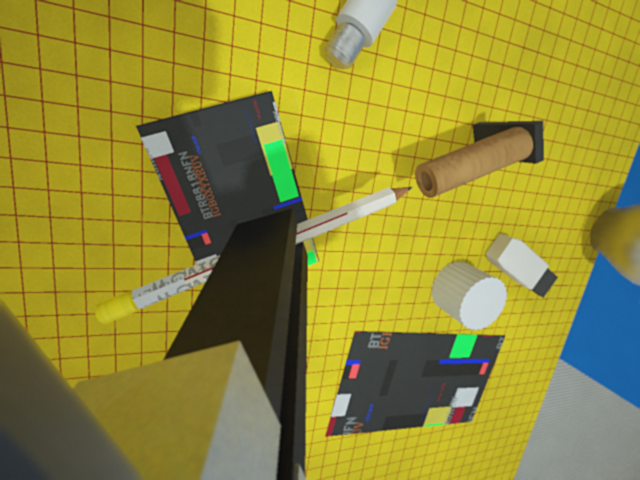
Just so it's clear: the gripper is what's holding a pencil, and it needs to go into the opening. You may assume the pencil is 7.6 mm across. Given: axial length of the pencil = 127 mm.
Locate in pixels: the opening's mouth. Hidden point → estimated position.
(425, 181)

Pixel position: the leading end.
(411, 187)

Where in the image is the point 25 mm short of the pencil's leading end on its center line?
(360, 208)

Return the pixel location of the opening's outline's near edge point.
(431, 179)

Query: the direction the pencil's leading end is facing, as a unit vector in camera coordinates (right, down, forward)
[0.90, -0.38, 0.21]

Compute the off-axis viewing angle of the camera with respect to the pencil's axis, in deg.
61

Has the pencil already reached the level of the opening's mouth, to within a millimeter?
no

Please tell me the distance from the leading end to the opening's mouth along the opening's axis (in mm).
7.7

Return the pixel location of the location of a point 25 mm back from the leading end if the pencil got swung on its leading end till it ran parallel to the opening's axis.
(360, 208)

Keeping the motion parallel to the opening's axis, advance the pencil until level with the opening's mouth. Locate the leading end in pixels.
(427, 181)
